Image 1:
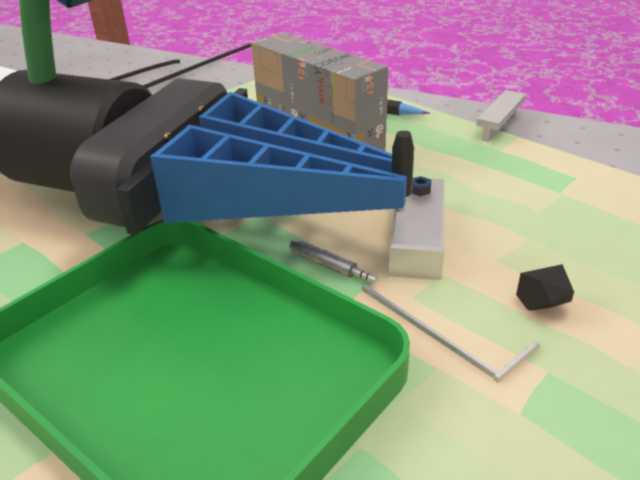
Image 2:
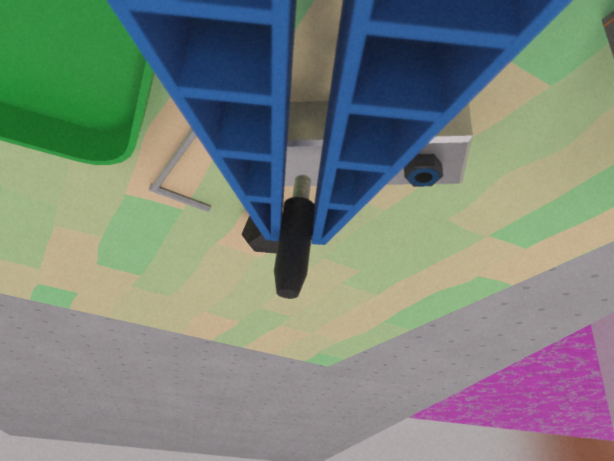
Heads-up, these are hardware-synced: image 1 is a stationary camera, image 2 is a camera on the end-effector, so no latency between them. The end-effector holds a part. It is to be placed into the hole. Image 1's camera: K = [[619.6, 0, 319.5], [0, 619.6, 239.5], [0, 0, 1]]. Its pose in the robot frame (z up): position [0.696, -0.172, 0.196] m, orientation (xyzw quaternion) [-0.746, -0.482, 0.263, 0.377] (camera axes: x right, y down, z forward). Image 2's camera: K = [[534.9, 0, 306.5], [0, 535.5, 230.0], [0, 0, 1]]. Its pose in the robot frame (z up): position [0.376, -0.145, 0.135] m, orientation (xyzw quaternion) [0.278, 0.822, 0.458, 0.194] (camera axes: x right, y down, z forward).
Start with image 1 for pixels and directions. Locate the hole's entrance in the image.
(420, 181)
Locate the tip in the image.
(400, 210)
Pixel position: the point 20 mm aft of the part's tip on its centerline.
(402, 175)
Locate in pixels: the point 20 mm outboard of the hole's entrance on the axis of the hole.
(423, 148)
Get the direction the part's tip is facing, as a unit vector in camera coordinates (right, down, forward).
[0.05, 0.79, 0.61]
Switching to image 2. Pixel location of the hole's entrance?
(423, 177)
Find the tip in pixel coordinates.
(303, 178)
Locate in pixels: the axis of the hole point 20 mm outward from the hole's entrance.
(426, 227)
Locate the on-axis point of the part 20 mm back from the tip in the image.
(296, 229)
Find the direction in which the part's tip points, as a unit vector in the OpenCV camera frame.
[0.11, -0.86, 0.51]
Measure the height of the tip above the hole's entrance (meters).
0.0060
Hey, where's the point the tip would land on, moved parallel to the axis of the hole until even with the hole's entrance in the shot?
(304, 163)
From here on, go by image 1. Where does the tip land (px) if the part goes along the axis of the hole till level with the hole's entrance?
(400, 220)
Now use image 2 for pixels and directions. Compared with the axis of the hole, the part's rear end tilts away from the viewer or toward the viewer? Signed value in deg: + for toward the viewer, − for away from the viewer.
0
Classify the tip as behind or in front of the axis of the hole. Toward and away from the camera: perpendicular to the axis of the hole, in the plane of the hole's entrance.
in front
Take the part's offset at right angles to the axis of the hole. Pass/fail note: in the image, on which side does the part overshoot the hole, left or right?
Left
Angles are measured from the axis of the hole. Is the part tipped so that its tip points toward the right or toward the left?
Its tip points toward the right.
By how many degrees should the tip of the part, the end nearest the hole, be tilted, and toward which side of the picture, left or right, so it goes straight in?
2° to the left
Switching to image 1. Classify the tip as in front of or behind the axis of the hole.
in front
